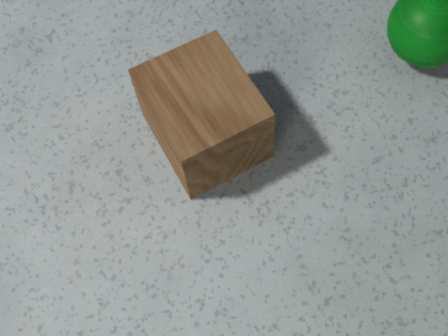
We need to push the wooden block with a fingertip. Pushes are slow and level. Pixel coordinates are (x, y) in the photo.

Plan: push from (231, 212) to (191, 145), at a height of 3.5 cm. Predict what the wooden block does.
It slides, and turns clockwise by about 15° (seen from above).
